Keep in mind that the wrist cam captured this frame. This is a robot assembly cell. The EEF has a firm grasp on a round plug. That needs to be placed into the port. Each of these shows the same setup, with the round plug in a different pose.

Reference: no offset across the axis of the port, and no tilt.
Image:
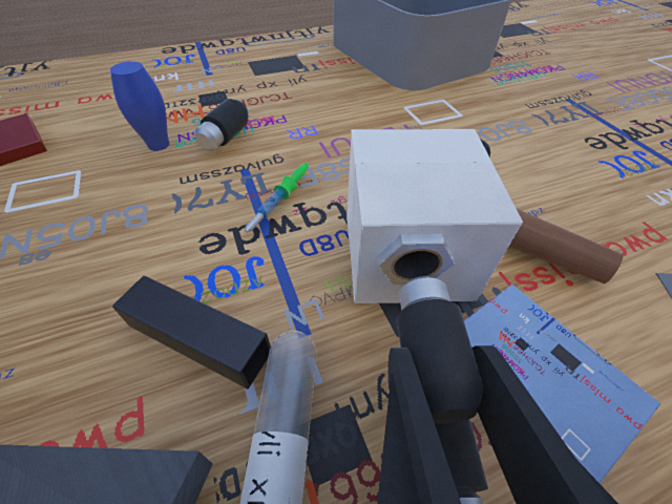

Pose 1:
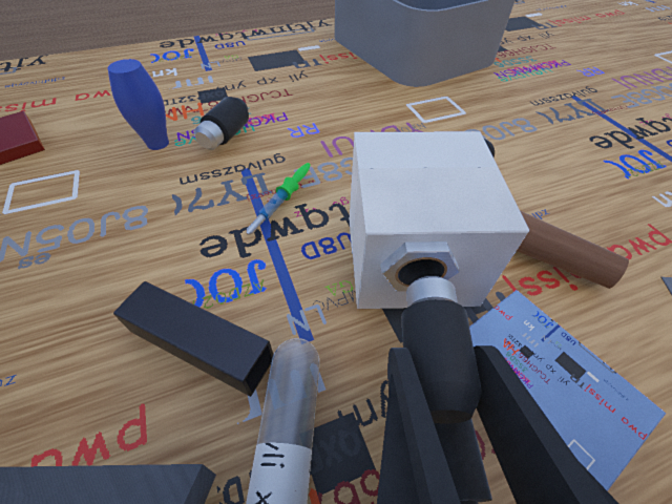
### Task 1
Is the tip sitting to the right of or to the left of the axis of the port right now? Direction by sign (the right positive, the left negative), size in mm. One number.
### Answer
+2.3

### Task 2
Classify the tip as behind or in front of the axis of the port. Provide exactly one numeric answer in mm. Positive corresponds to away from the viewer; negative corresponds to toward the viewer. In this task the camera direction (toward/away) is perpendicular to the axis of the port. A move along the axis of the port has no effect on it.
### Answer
-0.5

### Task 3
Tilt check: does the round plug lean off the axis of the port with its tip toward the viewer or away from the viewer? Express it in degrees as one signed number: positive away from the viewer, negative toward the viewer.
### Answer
+2
